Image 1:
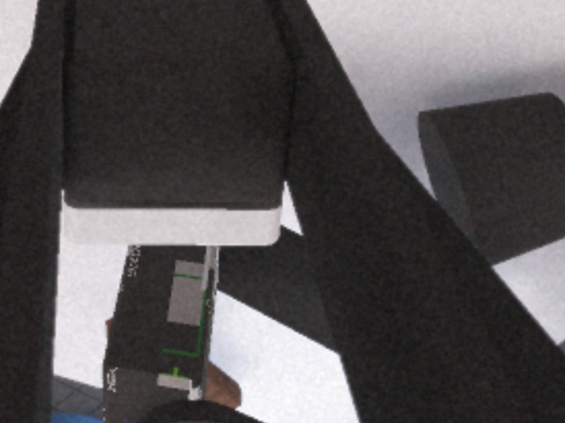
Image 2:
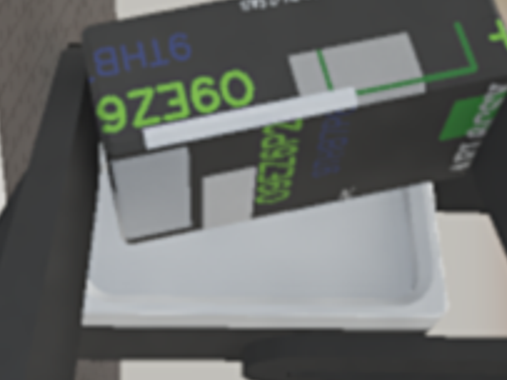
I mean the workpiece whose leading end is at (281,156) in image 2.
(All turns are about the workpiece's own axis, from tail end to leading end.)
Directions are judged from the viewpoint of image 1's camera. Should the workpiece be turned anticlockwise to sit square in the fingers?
Yes
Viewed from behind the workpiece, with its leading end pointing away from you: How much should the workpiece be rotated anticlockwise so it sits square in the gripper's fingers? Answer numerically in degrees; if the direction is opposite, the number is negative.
-12
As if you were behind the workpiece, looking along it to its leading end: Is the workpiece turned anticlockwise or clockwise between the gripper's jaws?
Anticlockwise
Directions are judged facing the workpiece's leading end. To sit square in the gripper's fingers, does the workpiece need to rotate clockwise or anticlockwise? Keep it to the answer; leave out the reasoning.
Anticlockwise
